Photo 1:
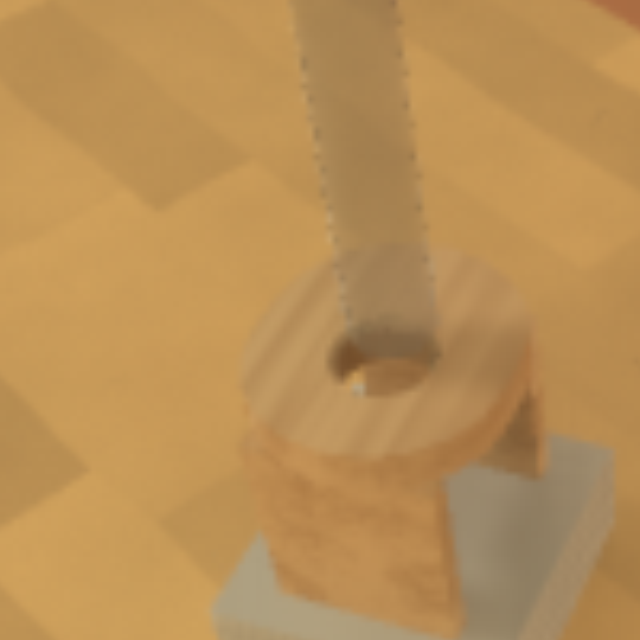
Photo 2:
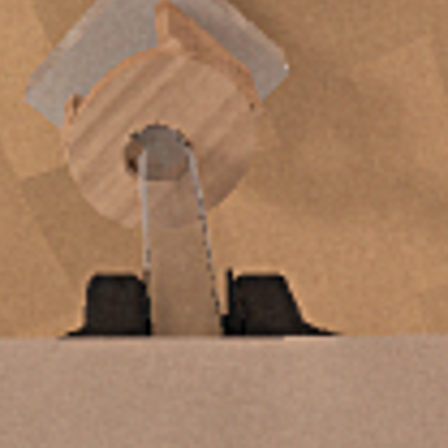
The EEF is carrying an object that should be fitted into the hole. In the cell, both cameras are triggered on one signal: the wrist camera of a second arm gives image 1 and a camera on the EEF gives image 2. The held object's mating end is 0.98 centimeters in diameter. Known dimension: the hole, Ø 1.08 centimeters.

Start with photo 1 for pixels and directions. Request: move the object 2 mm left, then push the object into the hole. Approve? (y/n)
Yes. It's already straight, so go ahead.
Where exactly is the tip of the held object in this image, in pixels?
[393, 329]
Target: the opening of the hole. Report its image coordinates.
[383, 356]
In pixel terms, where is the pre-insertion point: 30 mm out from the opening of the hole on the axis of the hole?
[343, 129]
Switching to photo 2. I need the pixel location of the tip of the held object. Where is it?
[167, 162]
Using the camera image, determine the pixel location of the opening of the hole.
[157, 156]
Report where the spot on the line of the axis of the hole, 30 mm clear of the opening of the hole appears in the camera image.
[163, 239]
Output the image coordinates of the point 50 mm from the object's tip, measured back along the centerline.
[186, 324]
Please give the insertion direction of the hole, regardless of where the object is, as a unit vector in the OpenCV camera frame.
[0.00, -0.45, 0.89]
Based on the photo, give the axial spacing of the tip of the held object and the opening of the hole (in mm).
3 mm
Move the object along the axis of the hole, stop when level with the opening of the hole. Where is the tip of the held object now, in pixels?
[166, 155]
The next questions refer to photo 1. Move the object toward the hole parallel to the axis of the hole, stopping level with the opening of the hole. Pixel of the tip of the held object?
[397, 351]
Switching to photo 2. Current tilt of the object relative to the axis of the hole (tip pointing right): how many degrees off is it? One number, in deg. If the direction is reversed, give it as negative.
-1
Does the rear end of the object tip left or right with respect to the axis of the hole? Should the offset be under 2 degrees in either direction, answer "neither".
neither
